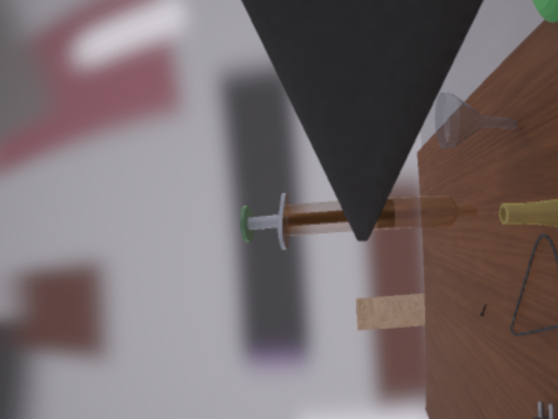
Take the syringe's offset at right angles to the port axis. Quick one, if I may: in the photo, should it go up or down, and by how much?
Down, 1.9 mm
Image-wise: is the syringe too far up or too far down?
Too far up
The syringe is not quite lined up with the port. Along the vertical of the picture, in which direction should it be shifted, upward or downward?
Downward
